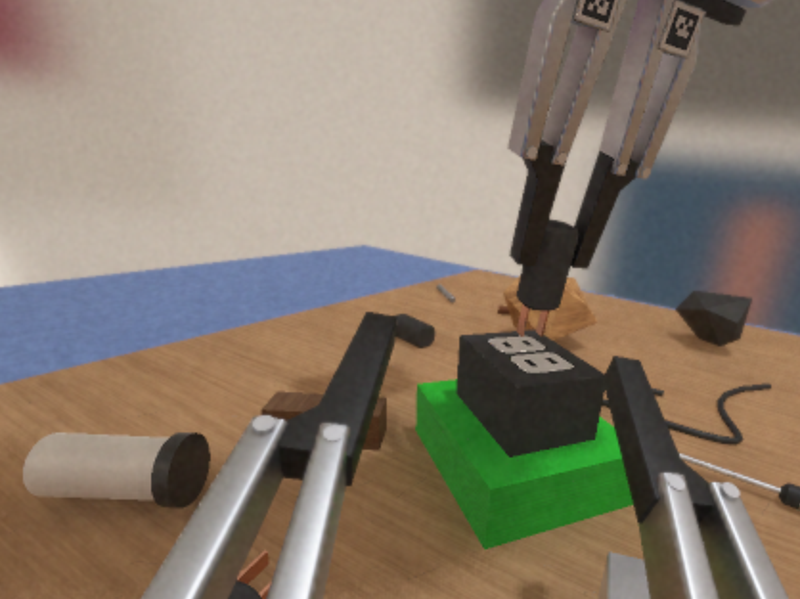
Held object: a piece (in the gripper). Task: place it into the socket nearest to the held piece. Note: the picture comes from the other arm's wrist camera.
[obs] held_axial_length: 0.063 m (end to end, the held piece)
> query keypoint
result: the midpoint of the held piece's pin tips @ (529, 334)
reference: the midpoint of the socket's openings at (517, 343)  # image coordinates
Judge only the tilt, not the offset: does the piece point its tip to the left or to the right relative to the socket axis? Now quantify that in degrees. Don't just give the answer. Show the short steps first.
Tip at (529, 334)
50 mm back along its center line: (550, 249)
If it were straight, that would be at (540, 245)
The difference has a component of 10.3 px to the right
At about 1.91 px/mm, that's 10.3 / 1.91 = 5.4 mm
Its tail end leans asin(5.4 / 50) = 6° that way, so its tip points to the left
Answer: 6 degrees left
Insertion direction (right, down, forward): [-0.09, 0.93, 0.36]
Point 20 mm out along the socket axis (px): (520, 309)
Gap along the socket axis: 5.0 mm
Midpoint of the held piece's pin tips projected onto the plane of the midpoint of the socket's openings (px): (528, 342)
